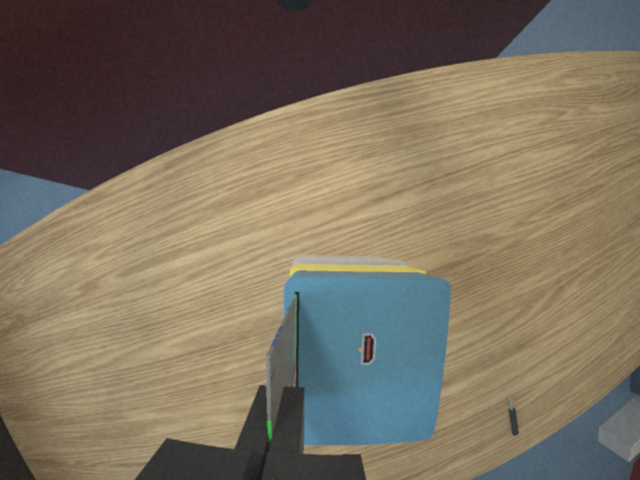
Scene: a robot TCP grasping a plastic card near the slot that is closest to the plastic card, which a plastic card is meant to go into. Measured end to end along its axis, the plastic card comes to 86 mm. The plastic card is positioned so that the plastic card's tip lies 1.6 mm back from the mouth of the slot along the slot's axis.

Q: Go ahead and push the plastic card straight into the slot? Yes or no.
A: Yes. It's lined up and straight, so push it straight in.
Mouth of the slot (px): [296, 348]
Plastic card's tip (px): [295, 349]
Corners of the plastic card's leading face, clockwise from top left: [295, 296], [296, 296], [295, 396], [294, 396]
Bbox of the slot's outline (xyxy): [293, 291, 299, 399]
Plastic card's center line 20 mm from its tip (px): [292, 364]
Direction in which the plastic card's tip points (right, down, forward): [-0.01, 0.01, 1.00]
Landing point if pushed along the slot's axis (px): [295, 348]
